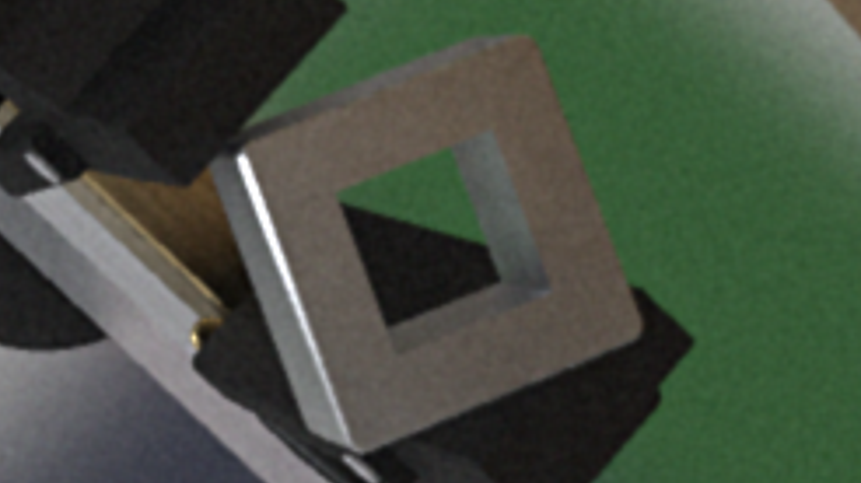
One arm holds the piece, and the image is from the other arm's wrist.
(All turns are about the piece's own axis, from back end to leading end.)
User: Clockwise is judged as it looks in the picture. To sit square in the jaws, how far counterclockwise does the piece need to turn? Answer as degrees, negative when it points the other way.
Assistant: 26
